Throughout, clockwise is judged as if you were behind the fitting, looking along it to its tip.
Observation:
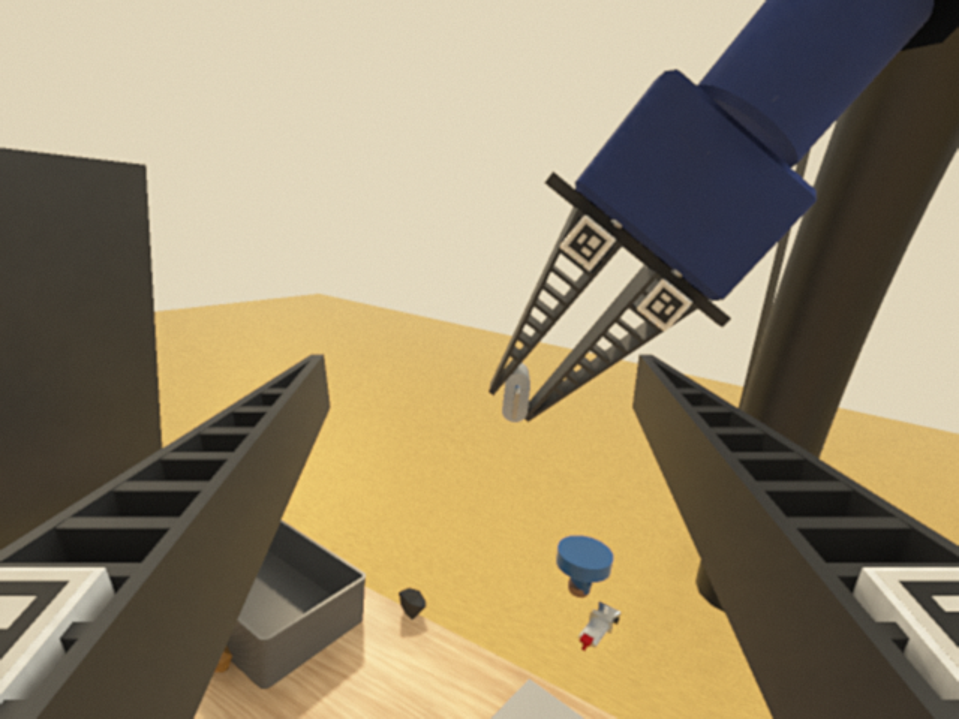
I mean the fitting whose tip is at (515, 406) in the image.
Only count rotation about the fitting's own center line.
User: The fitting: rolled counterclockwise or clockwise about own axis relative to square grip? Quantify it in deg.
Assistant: 32° clockwise

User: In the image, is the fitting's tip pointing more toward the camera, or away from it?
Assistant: Toward
